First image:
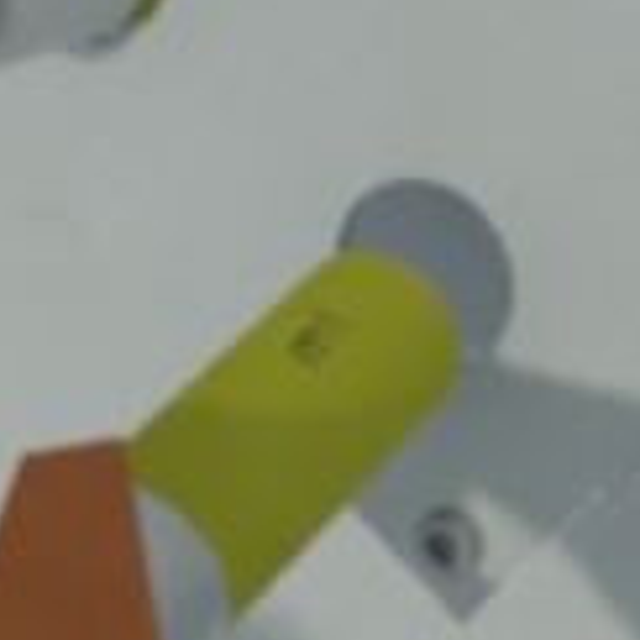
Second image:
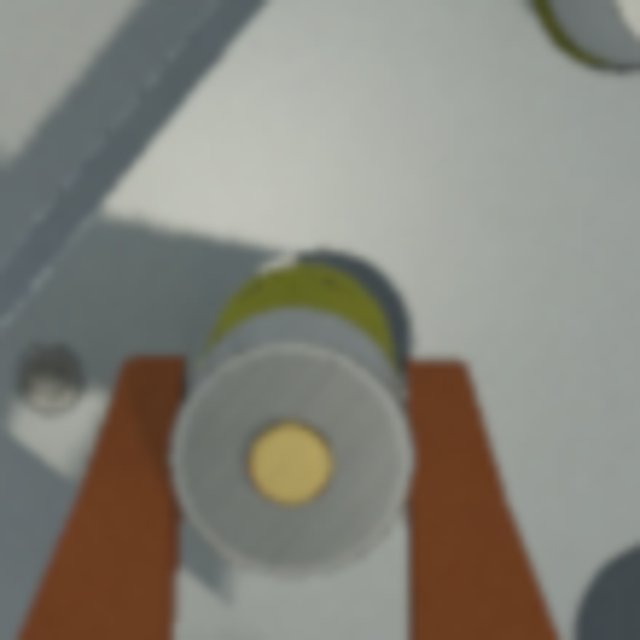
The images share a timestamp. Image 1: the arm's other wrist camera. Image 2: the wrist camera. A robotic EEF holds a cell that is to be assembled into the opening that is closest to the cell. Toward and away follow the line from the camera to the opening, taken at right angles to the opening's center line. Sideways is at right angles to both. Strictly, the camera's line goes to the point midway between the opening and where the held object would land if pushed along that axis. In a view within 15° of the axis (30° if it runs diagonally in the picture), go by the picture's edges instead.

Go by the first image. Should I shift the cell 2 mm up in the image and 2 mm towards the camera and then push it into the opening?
No. Tilt the cell's tail end 9 degrees up in the image and 6 degrees towards the camera, pivoting on its leading end. Then make that move, and push it straight in.
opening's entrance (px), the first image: [422, 277]
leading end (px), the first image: [382, 331]
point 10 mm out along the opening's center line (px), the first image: [357, 315]
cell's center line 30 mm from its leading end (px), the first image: [167, 543]
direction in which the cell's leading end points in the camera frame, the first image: [0.57, -0.52, 0.63]
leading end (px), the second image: [301, 351]
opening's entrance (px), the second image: [319, 345]
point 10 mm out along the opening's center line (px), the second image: [344, 361]
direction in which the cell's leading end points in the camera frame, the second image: [0.08, -0.13, 0.99]
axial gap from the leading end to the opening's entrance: 6 mm
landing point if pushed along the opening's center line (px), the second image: [287, 342]
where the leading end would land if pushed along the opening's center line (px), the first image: [419, 309]
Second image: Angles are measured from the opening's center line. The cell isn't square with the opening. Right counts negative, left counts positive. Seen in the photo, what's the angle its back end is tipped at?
11°
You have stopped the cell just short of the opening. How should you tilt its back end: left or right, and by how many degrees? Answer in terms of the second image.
Right, 11°
